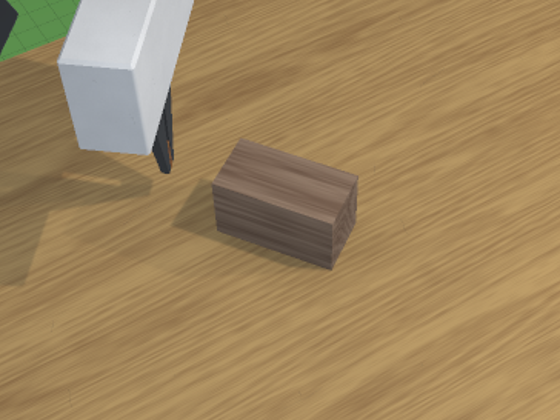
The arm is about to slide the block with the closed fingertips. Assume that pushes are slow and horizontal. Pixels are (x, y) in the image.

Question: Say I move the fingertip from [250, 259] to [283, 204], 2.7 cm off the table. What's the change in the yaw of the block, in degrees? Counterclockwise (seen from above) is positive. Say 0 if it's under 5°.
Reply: 0
